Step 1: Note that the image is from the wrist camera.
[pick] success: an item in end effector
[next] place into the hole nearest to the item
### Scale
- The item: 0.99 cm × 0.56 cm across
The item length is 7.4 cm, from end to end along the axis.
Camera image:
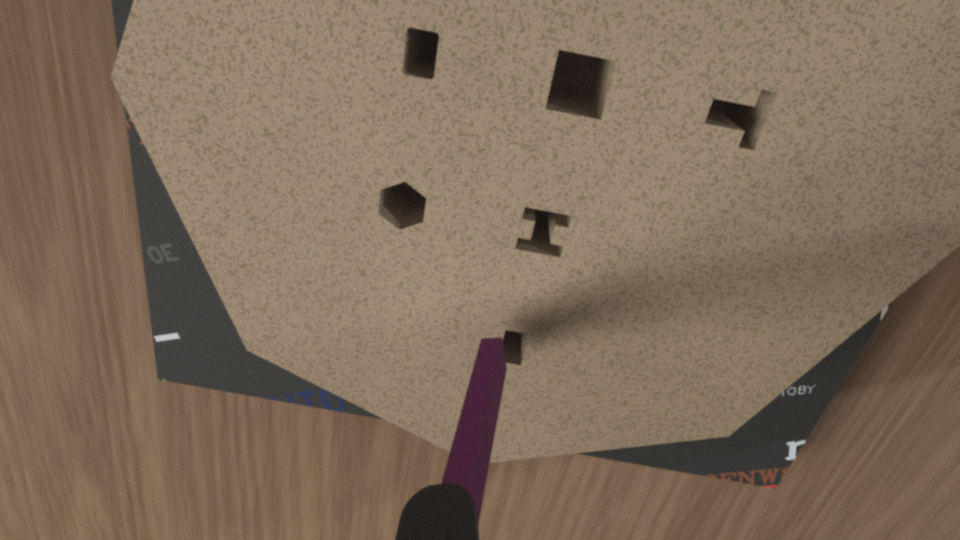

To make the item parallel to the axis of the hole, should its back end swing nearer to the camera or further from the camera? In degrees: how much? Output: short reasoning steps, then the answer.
Tip at (494, 353)
30 mm back along its center line: (477, 427)
If it were straight, that would be at (488, 436)
The difference has a component of 7.3 px nearer to the camera
At about 3.35 px/mm, that's 7.3 / 3.35 = 2.2 mm
Its back end leans asin(2.2 / 30) = 4° that way, so its tip points further from the camera
Final answer: 4° further
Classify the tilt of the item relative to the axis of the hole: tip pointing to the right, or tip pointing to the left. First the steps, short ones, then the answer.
Tip at (494, 353)
30 mm back along its center line: (477, 427)
If it were straight, that would be at (488, 436)
The difference has a component of 11.3 px to the left
At about 4.53 px/mm, that's 11.3 / 4.53 = 2.5 mm
Its back end leans asin(2.5 / 30) = 5° that way, so its tip points to the right
Final answer: Right
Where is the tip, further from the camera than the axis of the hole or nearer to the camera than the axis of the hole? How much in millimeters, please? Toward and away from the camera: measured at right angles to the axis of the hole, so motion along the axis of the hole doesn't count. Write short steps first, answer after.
Tip at (494, 353), hole at (513, 348)
Gap along the axis ≈ 6.8 mm
Pushed straight in, it lands at (495, 339)
Its miss has a component of 8.1 px nearer to the camera
Scale that way ≈ 2.93 px/mm
Offset = 8.1 / 2.93 = 2.8 mm
Final answer: 2.8 mm nearer
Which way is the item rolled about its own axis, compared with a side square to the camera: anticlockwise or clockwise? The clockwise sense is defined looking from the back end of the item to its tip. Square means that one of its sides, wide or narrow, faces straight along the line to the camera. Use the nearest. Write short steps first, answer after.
Across its tip, its midline runs from (483, 354) to (504, 353)
Square to the camera, that would run from (483, 351) to (504, 356)
So it's rolled about 18° anticlockwise
Final answer: Anticlockwise
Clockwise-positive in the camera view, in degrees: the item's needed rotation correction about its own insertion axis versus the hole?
19°
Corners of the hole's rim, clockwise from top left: (505, 329), (529, 334), (521, 365), (497, 361)
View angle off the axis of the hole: 36°
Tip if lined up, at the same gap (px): (513, 363)
